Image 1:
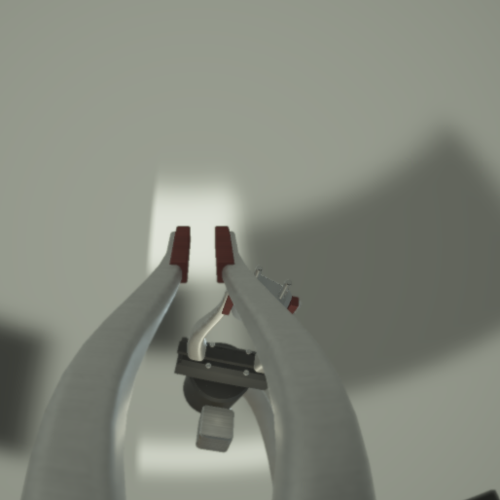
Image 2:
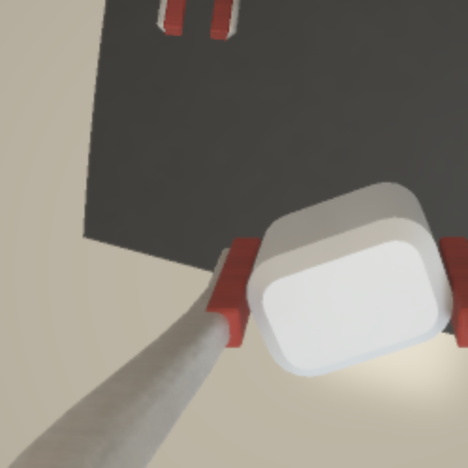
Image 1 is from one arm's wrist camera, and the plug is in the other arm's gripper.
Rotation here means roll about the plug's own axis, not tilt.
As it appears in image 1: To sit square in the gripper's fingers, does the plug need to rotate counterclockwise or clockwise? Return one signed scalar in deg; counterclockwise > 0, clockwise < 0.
+19
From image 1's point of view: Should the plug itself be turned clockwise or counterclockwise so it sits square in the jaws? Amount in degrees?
19° counterclockwise
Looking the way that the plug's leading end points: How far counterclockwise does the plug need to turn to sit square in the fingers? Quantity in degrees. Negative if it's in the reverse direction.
-19
